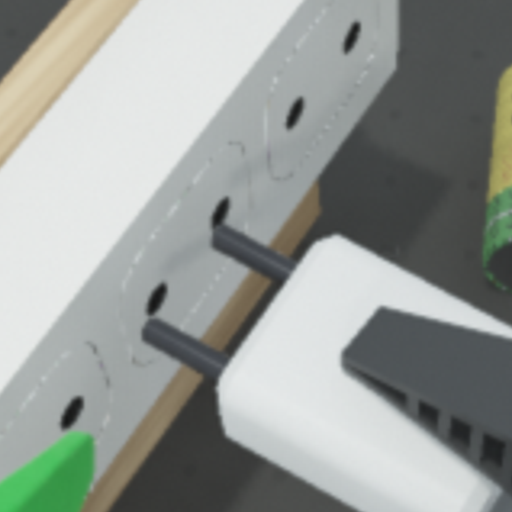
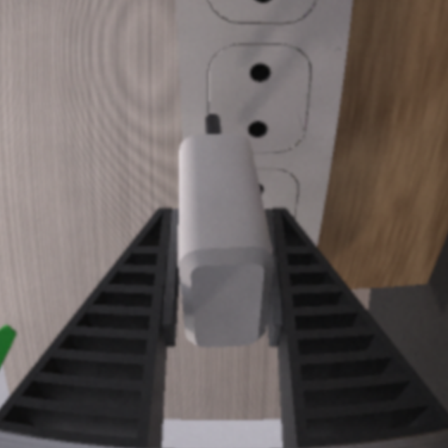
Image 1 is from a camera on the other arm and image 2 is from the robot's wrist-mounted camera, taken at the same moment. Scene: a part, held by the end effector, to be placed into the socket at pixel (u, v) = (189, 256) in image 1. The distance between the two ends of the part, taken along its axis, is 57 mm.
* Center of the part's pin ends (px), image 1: [182, 280]
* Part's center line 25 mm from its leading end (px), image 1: [323, 358]
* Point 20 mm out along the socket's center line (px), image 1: [293, 309]
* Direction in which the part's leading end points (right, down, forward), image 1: [-0.86, -0.48, 0.14]
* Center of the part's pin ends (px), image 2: [212, 147]
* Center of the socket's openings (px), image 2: [259, 102]
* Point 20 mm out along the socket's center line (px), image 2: [263, 140]
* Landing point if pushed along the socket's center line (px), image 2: [213, 132]
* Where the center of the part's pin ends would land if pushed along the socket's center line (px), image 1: [139, 258]

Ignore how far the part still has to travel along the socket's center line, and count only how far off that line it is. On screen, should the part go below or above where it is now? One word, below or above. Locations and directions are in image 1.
above

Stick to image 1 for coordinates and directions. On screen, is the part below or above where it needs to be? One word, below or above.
below

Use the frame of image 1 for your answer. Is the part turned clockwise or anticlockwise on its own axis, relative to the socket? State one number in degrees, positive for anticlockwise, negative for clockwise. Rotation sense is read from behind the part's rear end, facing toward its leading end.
0

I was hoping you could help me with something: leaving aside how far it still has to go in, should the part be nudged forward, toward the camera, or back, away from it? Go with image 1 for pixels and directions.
back

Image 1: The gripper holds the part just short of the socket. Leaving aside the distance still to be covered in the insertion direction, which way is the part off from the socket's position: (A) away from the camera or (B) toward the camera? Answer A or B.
B

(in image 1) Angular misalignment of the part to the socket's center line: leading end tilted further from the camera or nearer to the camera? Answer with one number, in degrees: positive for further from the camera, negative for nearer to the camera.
-3

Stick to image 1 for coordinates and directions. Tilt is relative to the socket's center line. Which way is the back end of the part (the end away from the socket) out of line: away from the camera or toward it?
Away from the camera

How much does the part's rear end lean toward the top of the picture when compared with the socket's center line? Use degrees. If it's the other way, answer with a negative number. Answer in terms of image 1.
-2

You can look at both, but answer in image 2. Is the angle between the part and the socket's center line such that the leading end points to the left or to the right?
Left

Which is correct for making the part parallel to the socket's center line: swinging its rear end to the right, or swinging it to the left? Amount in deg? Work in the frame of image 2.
Left, 4°
